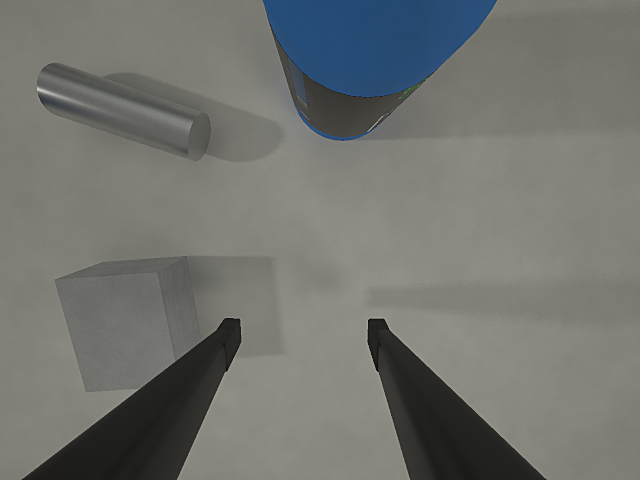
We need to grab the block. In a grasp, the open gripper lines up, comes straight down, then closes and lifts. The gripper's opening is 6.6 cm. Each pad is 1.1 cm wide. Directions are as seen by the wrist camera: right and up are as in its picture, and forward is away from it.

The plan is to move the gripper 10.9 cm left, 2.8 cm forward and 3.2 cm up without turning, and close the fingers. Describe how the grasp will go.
It's held firmly, and lifts cleanly.

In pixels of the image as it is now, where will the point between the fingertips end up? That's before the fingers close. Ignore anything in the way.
(132, 265)

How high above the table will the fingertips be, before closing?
1.3 cm
